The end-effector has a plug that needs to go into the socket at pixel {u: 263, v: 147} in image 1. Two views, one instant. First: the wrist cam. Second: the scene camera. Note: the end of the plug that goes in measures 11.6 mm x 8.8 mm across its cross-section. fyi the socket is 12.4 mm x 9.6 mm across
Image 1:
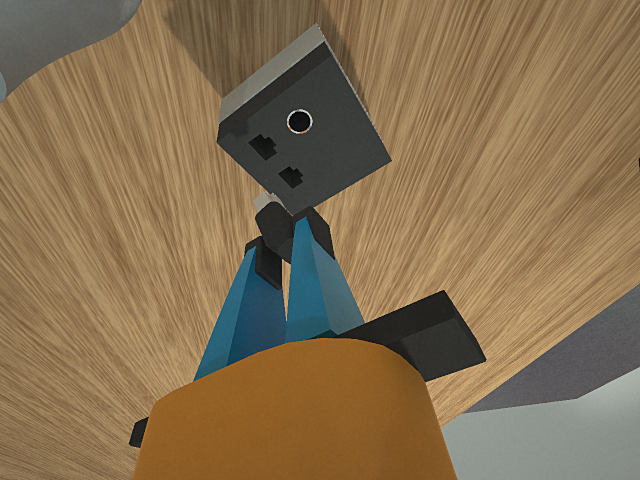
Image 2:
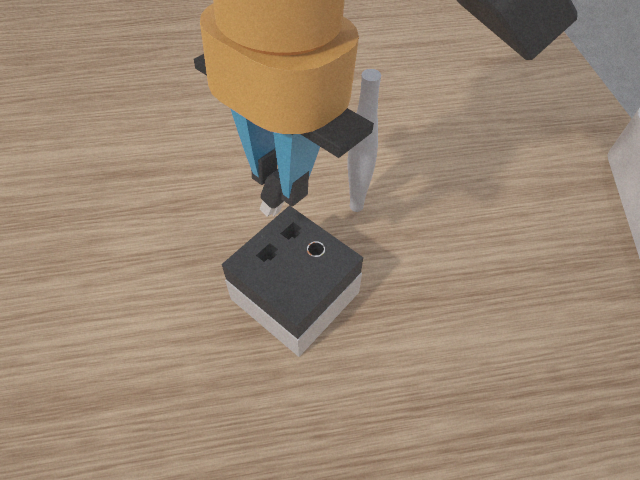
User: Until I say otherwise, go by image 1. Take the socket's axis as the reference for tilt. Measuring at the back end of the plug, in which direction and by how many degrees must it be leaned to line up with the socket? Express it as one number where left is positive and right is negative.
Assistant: +12.1°
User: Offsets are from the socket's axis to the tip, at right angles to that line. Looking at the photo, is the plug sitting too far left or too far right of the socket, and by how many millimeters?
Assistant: Too far right, 1 mm
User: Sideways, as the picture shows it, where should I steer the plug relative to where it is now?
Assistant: Further left
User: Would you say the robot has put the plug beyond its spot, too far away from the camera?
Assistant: Yes
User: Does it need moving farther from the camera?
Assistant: No.
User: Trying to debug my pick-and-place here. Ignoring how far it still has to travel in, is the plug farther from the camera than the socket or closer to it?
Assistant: Farther
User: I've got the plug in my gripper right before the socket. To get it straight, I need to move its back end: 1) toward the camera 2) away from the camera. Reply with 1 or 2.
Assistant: 2
